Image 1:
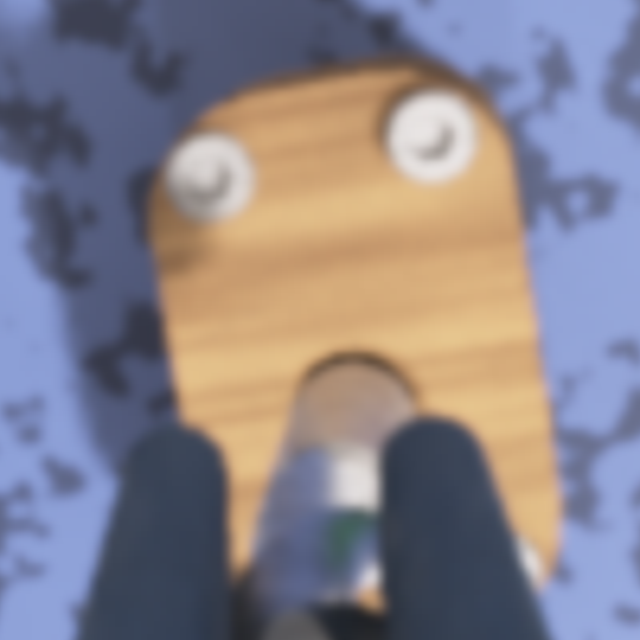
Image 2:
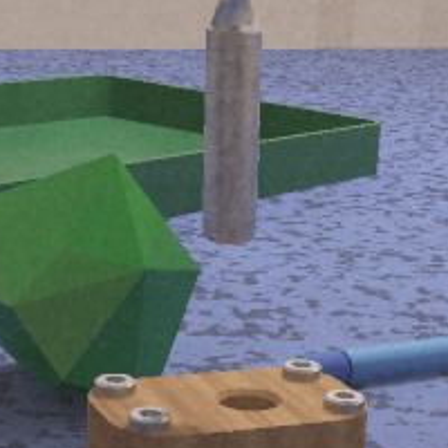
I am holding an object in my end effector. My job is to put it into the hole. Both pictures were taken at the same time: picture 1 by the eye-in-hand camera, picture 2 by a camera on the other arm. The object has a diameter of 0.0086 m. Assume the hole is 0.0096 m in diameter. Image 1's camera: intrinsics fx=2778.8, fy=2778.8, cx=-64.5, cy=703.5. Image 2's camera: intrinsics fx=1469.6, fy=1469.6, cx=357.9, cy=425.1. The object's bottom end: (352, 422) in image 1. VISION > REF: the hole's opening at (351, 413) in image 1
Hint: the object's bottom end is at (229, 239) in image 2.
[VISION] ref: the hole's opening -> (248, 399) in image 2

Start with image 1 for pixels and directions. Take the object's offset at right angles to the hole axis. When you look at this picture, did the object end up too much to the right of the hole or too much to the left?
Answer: right
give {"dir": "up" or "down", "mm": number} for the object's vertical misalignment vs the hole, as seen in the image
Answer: {"dir": "up", "mm": 4.3}
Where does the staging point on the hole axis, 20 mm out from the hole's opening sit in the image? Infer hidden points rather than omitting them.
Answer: (336, 463)
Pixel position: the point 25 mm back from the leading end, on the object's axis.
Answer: (339, 490)
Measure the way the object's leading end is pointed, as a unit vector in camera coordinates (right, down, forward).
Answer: [0.17, -0.26, 0.95]
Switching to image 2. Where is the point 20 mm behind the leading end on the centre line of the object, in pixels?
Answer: (232, 113)
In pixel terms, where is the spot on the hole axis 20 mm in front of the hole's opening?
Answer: (254, 283)
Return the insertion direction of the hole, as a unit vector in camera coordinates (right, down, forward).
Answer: [-0.08, 0.94, 0.34]
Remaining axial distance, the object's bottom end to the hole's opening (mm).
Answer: 27.0 mm
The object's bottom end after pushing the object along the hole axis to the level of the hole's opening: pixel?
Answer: (221, 397)
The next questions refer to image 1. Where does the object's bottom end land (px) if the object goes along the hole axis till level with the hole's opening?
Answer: (370, 358)
